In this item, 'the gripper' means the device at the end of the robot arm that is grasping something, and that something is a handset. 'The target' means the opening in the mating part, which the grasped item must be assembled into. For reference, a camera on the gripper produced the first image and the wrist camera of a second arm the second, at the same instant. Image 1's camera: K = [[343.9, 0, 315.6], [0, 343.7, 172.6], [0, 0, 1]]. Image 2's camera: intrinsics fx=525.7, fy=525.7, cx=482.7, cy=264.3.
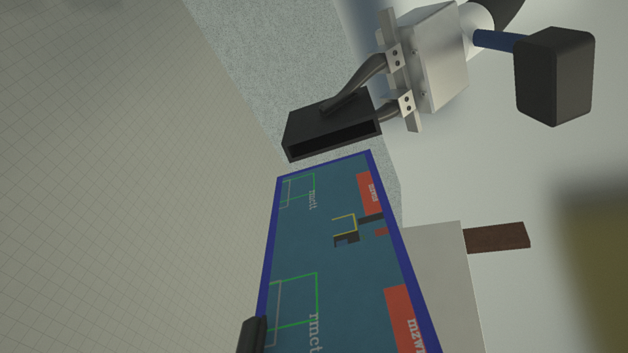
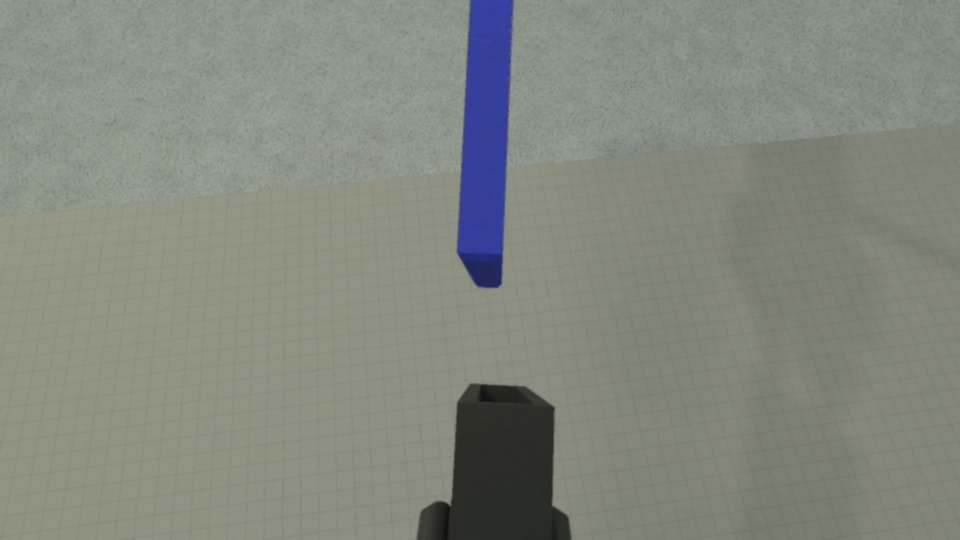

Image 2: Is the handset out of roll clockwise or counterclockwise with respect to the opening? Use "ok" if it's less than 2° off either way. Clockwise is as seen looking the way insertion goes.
ok
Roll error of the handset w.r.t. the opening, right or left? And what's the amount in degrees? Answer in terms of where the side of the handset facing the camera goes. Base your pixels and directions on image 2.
2° left
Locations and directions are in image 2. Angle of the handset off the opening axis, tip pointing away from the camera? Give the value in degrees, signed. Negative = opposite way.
3
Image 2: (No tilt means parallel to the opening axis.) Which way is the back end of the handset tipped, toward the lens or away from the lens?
Toward the lens
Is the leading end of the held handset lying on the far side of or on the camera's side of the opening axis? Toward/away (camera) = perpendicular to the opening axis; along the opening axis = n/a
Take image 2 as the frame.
far side
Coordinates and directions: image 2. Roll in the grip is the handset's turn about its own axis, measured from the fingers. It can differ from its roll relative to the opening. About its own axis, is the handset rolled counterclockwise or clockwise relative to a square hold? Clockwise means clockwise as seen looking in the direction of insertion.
counterclockwise
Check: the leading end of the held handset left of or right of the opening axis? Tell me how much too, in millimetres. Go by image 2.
4.9 mm left
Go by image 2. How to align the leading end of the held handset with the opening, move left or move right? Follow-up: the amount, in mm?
4.9 mm right
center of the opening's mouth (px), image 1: (331, 139)
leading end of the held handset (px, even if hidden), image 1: (324, 167)
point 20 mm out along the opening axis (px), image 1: (331, 153)
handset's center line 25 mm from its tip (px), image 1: (326, 190)
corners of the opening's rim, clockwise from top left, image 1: (286, 146), (372, 118), (376, 131), (292, 158)
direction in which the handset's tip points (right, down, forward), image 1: [-0.02, -0.49, 0.87]
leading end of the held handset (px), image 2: (484, 277)
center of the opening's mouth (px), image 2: (500, 391)
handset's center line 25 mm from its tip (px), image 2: (488, 175)
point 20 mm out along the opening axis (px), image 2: (504, 299)
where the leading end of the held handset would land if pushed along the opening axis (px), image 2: (478, 389)
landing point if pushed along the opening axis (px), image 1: (324, 148)
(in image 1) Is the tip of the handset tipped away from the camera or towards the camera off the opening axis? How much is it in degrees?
1° away
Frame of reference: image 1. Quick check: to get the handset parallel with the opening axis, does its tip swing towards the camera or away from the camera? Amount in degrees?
1° towards
